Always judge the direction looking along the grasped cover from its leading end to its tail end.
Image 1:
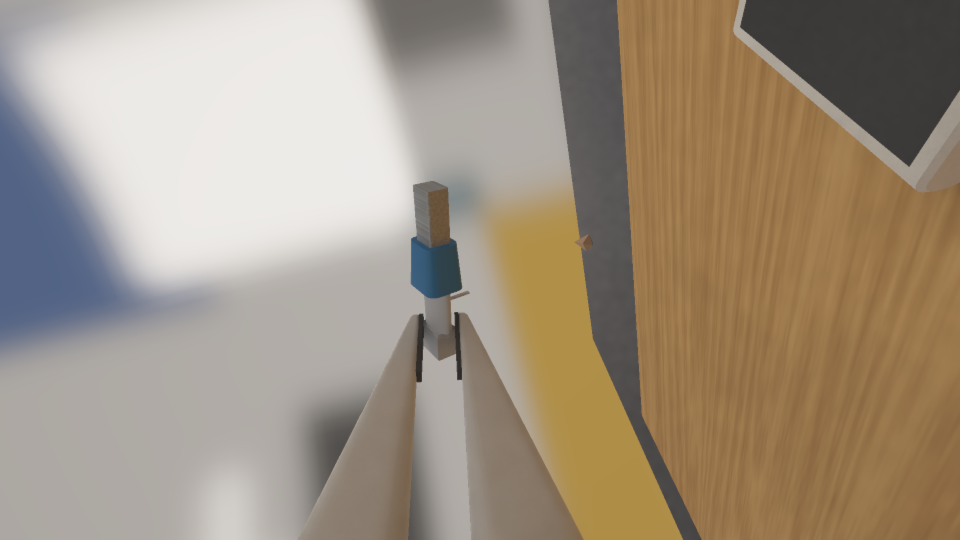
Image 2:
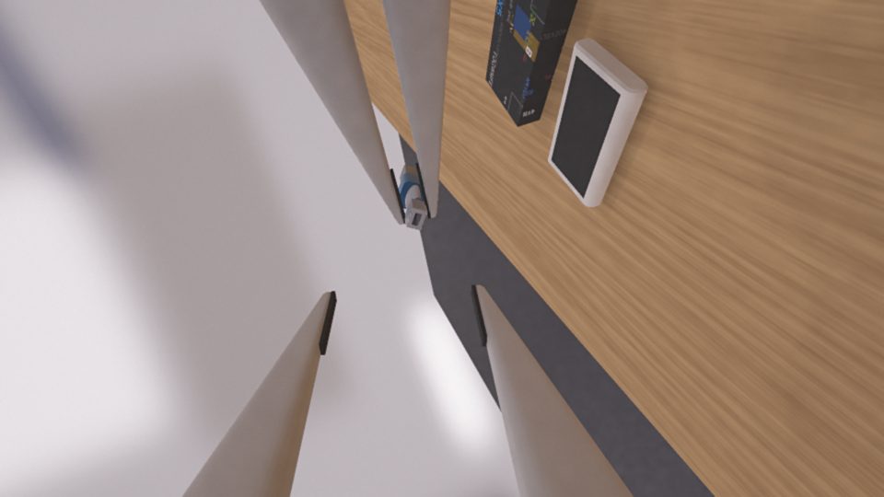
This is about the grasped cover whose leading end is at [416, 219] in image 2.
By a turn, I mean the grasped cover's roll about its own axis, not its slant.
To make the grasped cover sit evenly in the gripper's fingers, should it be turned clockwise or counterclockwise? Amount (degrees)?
counterclockwise, 31°
